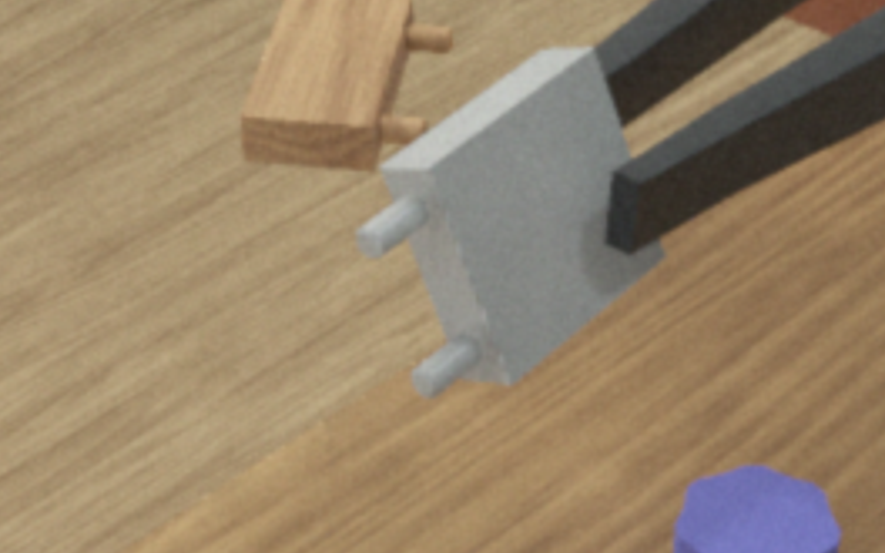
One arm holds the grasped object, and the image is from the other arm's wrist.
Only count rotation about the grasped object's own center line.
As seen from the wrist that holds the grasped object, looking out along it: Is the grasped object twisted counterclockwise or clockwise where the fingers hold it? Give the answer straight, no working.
Clockwise
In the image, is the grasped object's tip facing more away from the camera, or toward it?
Toward
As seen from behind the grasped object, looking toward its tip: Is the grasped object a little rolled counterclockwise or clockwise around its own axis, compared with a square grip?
Clockwise
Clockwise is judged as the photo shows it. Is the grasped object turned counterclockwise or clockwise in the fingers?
Counterclockwise
